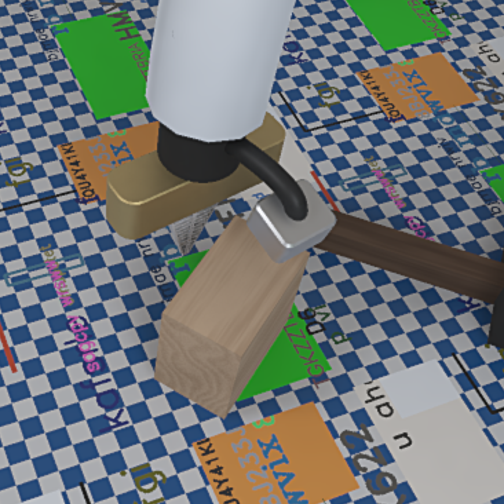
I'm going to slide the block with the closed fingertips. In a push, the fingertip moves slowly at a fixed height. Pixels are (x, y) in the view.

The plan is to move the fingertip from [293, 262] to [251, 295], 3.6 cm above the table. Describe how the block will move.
It slides along with almost no turn.
